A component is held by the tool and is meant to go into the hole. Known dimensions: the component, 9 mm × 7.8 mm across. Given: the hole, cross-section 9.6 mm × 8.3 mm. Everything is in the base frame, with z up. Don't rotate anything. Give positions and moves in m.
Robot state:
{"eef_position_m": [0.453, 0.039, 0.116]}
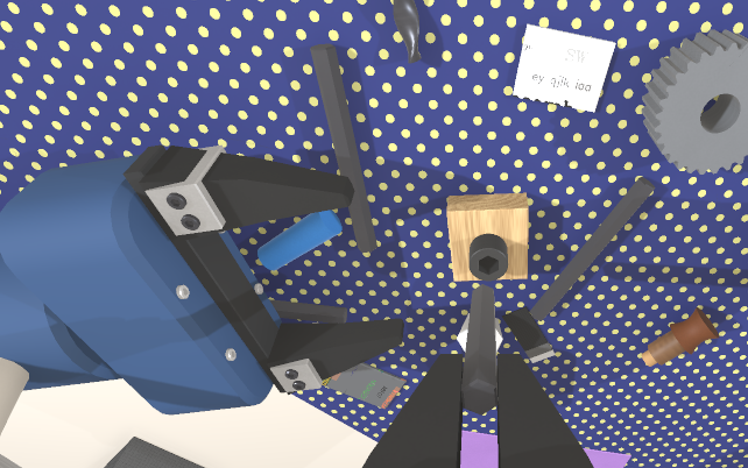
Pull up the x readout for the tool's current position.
0.453 m
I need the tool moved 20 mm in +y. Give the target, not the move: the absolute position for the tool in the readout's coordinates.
[0.453, 0.059, 0.116]
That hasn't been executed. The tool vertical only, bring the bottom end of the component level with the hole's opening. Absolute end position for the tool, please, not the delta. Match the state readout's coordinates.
[0.453, 0.039, 0.091]
